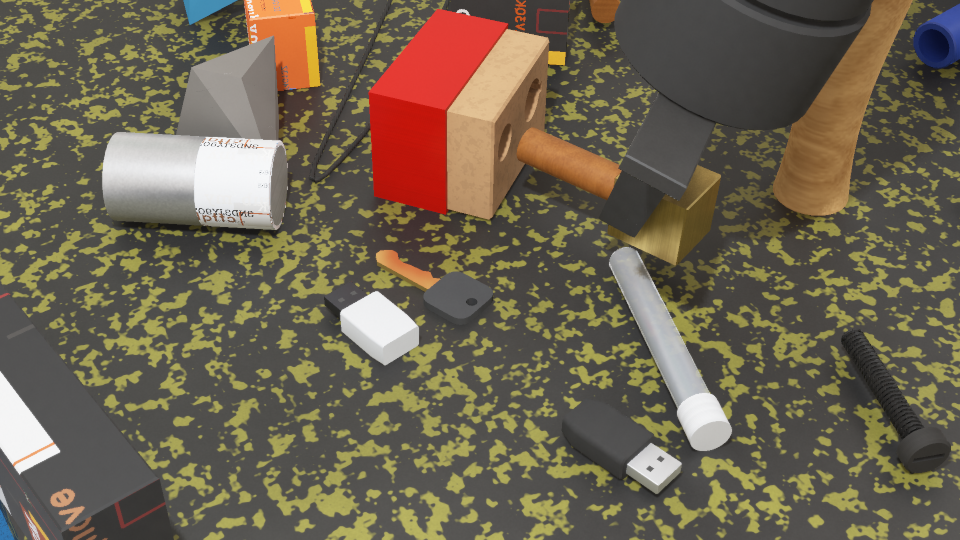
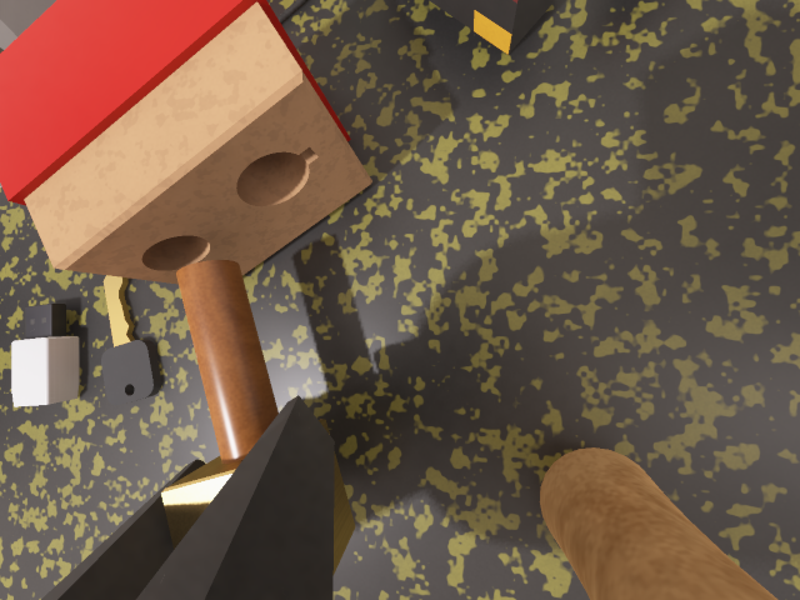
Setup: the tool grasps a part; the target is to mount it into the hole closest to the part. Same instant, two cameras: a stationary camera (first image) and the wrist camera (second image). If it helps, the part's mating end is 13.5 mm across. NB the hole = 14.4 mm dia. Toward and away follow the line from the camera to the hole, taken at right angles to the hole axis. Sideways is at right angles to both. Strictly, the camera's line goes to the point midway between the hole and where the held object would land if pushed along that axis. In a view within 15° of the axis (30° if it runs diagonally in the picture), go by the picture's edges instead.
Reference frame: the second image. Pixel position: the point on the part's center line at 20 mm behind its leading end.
(229, 349)

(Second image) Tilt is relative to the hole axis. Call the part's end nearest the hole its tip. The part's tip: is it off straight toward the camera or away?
Toward, by 9°.

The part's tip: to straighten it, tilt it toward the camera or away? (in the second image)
Away, by 9°.

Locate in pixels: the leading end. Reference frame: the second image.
(209, 270)

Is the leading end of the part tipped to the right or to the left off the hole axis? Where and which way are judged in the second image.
Right

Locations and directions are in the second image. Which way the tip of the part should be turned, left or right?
It should be turned to the left.

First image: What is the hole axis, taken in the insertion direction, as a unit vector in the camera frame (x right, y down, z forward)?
[-0.93, -0.25, 0.26]

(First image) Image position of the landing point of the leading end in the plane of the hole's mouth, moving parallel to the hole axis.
(508, 140)

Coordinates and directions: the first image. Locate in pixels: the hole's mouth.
(504, 142)

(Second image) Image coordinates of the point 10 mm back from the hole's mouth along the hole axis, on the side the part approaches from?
(195, 288)

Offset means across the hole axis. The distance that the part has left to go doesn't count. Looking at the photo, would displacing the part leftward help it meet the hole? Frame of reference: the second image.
Yes

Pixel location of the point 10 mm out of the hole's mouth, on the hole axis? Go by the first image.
(530, 148)

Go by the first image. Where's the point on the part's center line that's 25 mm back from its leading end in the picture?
(583, 169)

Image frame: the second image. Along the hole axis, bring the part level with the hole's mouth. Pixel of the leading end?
(196, 245)

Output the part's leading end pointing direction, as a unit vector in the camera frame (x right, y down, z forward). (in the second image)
[-0.30, -0.95, 0.10]

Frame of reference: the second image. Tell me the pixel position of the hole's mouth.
(178, 253)

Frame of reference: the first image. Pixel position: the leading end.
(527, 144)

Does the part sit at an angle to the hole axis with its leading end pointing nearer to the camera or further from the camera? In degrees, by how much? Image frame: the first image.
11° further

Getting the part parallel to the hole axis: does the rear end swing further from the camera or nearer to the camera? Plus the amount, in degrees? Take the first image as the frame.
11° further
